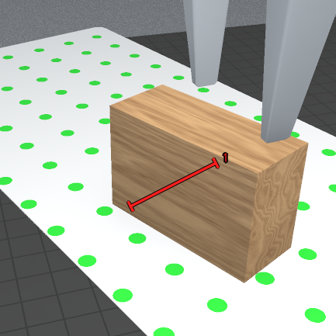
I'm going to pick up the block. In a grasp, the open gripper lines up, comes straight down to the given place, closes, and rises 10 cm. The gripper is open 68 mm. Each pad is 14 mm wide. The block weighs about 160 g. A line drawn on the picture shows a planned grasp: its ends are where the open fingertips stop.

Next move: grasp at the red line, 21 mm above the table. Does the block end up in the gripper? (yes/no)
yes
